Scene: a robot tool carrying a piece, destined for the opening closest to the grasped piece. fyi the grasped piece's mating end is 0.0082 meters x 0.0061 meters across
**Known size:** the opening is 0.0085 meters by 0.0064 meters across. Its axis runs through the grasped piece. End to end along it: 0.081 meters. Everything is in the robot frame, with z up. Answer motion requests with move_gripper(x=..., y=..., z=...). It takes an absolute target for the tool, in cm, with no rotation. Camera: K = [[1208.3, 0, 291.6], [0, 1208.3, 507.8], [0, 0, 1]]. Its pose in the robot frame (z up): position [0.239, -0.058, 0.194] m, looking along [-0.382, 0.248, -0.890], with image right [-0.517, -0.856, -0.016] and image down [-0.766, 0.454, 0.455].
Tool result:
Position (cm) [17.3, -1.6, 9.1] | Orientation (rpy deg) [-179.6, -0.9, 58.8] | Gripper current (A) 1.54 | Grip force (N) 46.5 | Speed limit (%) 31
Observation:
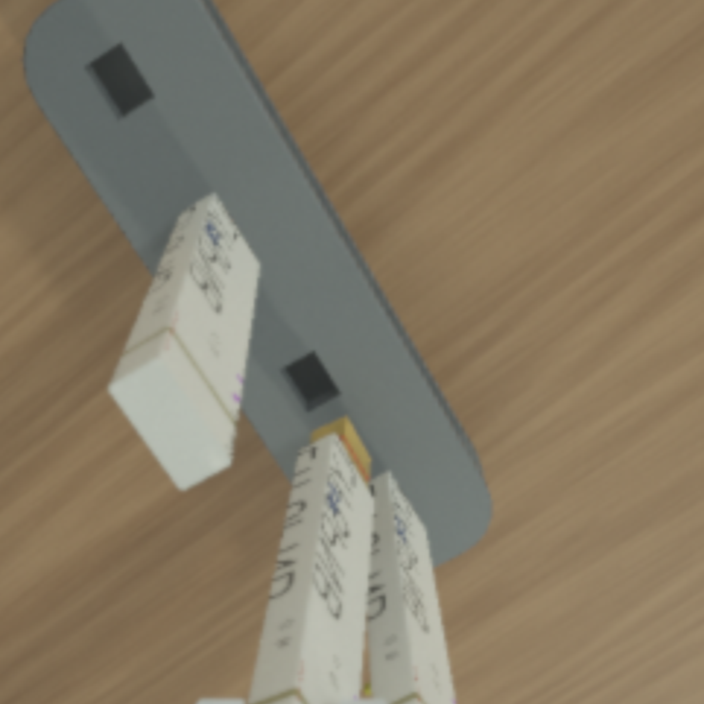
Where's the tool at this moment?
[17.3, -1.6, 9.1]
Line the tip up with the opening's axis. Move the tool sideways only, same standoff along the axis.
move_gripper(x=18.3, y=-1.6, z=9.1)
